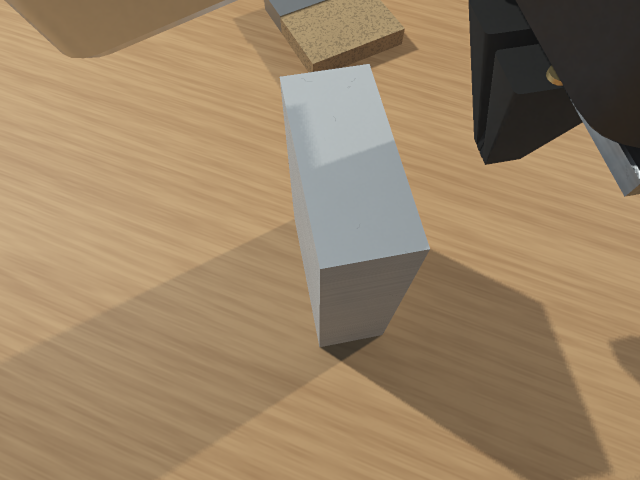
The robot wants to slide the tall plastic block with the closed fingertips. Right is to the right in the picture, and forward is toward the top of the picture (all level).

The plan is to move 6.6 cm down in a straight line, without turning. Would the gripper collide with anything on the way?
No
